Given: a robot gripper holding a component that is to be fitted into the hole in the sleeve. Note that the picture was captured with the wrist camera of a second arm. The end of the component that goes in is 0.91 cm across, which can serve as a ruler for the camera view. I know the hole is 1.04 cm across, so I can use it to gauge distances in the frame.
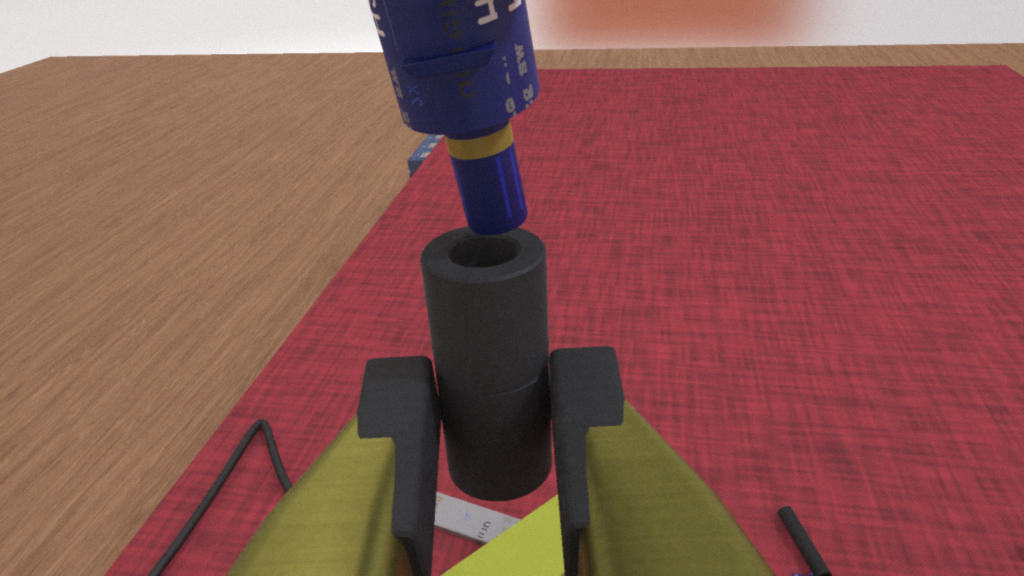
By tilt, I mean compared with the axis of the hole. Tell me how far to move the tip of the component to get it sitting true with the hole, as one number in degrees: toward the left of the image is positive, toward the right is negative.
8°
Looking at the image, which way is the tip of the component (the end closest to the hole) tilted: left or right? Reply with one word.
right
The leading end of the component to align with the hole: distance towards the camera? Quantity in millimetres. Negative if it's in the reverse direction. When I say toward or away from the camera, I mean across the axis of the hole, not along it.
2
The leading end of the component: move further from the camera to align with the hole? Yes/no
No
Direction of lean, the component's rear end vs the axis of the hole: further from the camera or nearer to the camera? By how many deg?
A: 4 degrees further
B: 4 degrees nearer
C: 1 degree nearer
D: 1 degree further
B
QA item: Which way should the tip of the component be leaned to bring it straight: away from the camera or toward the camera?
The tip should be leaned 4° toward the camera.
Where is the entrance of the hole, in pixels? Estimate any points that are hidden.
(483, 249)
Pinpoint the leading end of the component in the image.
(498, 220)
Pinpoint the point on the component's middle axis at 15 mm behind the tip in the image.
(476, 124)
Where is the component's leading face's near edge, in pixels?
(499, 234)
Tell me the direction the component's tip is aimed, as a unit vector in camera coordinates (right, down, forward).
[0.18, 0.81, 0.56]
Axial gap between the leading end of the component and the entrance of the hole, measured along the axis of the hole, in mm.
4 mm
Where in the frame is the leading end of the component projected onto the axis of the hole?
(481, 226)
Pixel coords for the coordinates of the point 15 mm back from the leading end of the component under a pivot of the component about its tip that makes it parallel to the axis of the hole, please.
(491, 119)
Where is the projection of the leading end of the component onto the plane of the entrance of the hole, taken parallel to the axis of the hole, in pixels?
(499, 243)
